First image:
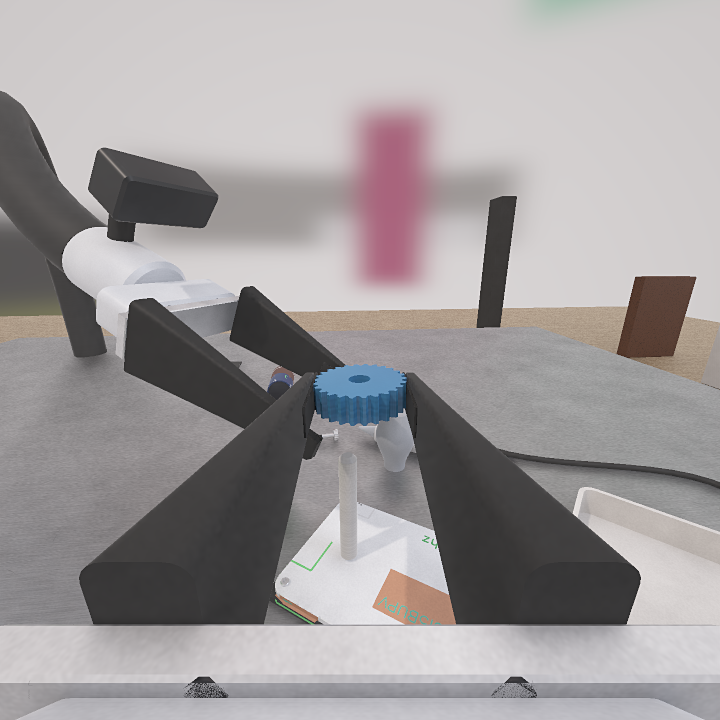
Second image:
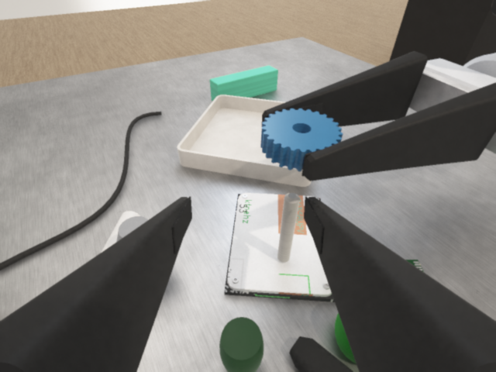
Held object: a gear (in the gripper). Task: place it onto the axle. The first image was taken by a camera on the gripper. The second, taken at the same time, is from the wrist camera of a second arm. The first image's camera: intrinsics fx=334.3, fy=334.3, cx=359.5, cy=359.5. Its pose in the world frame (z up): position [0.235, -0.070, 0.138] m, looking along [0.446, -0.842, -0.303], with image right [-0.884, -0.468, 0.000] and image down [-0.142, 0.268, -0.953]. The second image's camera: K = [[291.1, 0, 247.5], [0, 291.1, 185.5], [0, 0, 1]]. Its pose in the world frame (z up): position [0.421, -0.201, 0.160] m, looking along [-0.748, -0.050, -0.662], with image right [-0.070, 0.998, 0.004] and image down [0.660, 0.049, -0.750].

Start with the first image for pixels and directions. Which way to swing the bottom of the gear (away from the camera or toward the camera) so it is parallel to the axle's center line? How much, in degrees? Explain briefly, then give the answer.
If it were straight, the gear would be seen about 65° from end-on
It's seen about 65° from end-on
Its top leans 65 - 65 = 0°
Answer: 0 deg
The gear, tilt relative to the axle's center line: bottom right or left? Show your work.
Bottom at (360, 403)
10 mm back along its center line: (359, 381)
If it were straight, that would be at (360, 381)
The difference has a component of 0.9 px left
At about 2.42 px/mm, that's 0.9 / 2.42 = 0.4 mm
Its top leans asin(0.4 / 10) = 2° that way, so its bottom points right
Answer: Right
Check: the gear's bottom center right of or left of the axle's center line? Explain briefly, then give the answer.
Bottom at (360, 403), axle at (347, 454)
Gap along the axis ≈ 27.4 mm
Pushed straight on, it lands at (360, 459)
Its miss has a component of 12.7 px right
Scale that way ≈ 2.21 px/mm
Offset = 12.7 / 2.21 = 5.7 mm
Answer: Right
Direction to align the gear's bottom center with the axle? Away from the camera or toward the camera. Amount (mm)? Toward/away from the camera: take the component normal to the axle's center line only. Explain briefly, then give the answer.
The first image: bottom at (360, 403), axle at (347, 454)
The second image: bottom at (298, 147), axle at (292, 195)
Let g be the gap along the axis, d the offset away from the first image's camera, and s the offset to the right in the first image
s ≈ 5.7 mm
In the first image it looks 20.7 mm out along the axis: 0.83 g + 0.55 d - 0.01 s = 20.7
In the second image it looks 24.8 mm out along the axis: 0.74 g - 0.41 d + 0.54 s = 24.8
Solving: g = 27.4 mm, d = -3.6 mm
Answer: Away, 3.6 mm
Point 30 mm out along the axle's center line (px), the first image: (346, 394)
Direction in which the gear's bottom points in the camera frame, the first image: [0.04, 0.95, 0.30]
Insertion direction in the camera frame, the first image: [0.00, 0.95, 0.30]
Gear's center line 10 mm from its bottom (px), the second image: (301, 130)
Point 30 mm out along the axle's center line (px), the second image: (298, 150)
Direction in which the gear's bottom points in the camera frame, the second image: [-0.02, 0.73, 0.69]
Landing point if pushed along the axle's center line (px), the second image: (292, 187)
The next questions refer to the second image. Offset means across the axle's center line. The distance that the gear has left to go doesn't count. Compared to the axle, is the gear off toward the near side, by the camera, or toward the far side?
Toward the far side, 6.9 mm.
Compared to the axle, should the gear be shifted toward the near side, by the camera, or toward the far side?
Toward the near side, 6.9 mm.
